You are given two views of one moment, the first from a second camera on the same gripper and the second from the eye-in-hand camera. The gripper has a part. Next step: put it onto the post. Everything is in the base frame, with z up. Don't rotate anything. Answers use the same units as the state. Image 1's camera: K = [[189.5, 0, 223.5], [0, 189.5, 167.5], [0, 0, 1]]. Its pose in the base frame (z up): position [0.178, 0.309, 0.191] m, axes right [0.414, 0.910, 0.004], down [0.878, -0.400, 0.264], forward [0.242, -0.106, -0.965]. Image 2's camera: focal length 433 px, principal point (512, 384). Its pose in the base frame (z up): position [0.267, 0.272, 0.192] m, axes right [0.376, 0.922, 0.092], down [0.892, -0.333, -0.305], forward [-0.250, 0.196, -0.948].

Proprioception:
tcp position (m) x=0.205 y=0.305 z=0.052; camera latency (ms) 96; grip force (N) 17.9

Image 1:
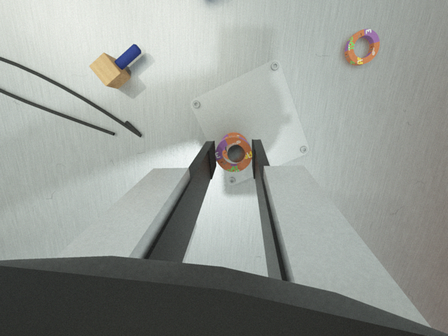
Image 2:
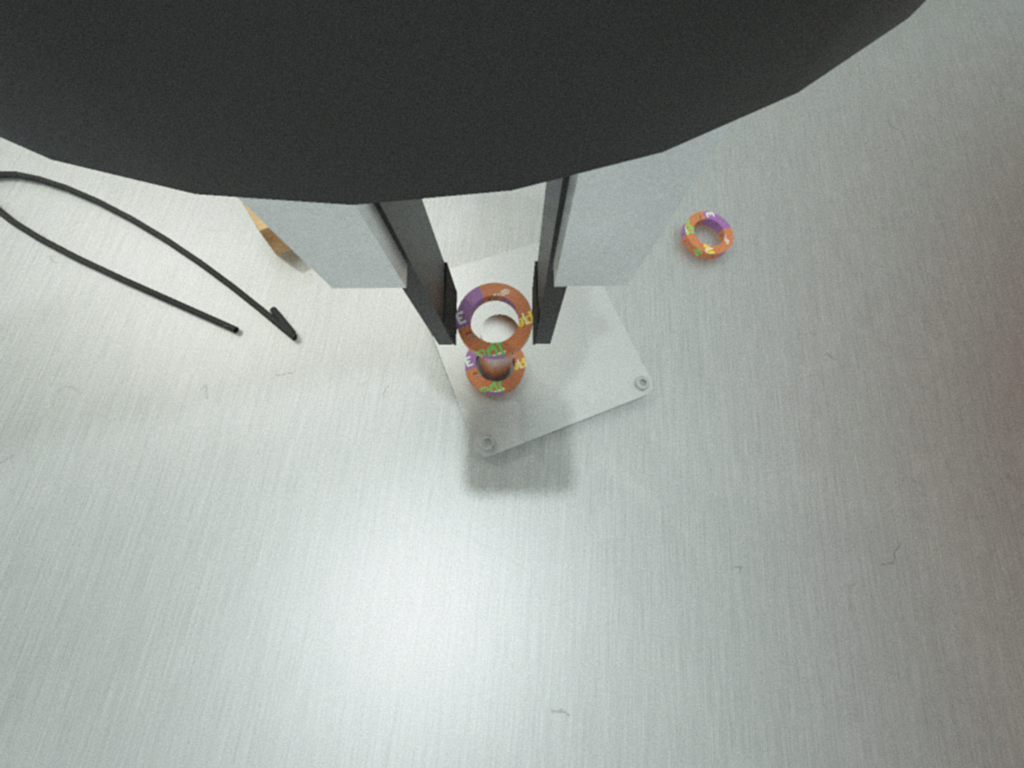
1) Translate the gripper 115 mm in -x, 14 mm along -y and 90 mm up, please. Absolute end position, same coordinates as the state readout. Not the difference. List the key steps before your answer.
Now at x=0.205 y=0.305 z=0.052
Move by x=-0.115 y=-0.014 z=0.090
x: 0.205 - 0.115 = 0.090
y: 0.305 - 0.014 = 0.291
z: 0.052 + 0.090 = 0.142
So: x=0.090 y=0.291 z=0.142
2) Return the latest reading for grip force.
17.9 N
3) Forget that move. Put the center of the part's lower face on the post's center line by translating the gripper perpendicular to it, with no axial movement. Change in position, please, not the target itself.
x=0.002 y=0.001 z=0.000
